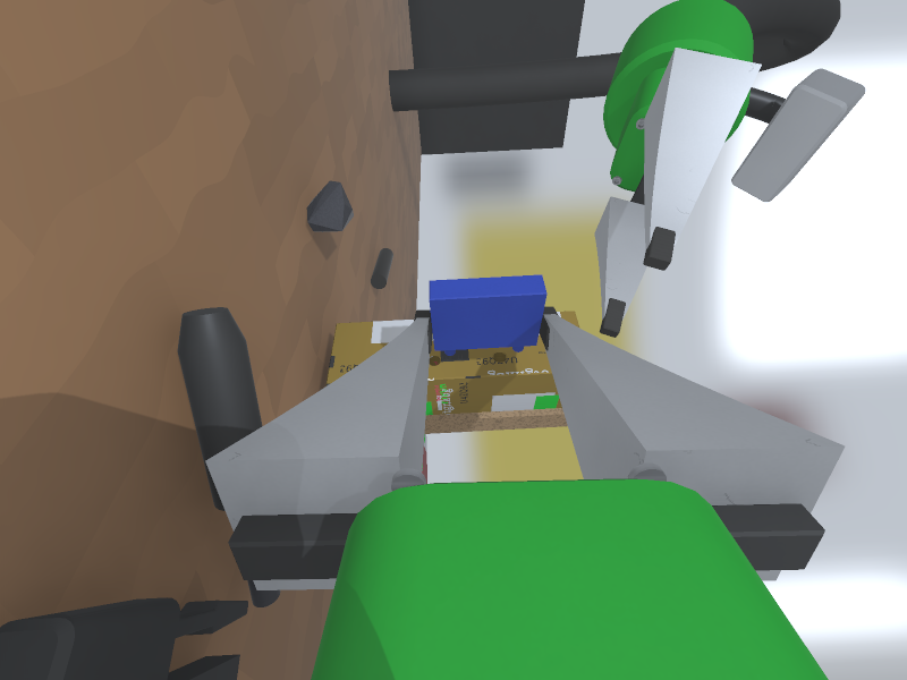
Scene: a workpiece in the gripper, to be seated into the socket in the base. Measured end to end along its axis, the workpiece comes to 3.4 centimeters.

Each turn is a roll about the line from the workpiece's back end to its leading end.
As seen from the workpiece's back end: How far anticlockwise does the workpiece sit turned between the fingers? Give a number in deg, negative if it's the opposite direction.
2
